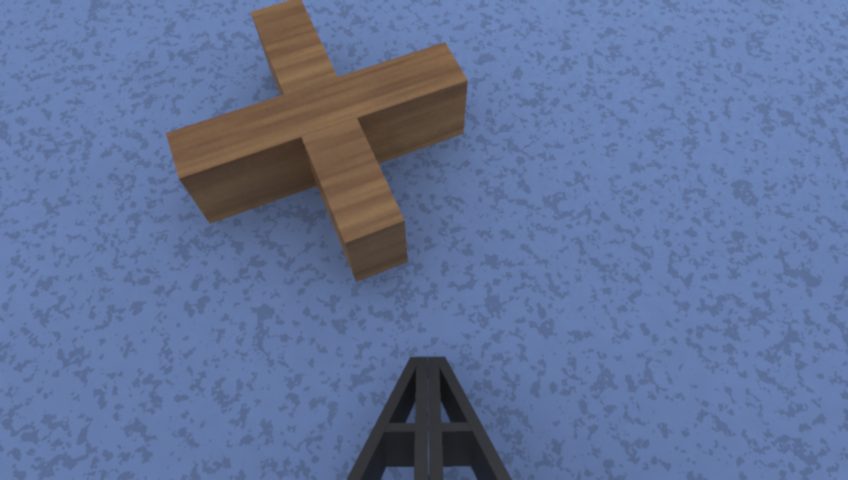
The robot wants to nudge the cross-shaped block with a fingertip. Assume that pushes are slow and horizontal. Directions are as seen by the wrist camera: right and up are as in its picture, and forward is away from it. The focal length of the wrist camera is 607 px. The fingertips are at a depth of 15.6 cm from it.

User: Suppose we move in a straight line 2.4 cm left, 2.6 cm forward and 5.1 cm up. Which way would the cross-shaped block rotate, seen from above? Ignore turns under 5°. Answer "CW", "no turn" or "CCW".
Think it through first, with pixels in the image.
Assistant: The push goes from [427, 372] to [346, 183].
In the image, it goes mostly up.
The center of mass is at [326, 133]. Projected to the push's height, it's at [330, 148].
The push's line passes through the center of mass.
Pushing up, through the center of mass, slides it with almost no turn.
Answer: no turn

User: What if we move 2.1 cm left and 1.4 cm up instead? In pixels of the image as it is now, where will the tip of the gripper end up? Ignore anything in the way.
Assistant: [345, 318]

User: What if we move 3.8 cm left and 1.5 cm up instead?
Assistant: [280, 315]

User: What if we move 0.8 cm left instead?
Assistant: [397, 372]
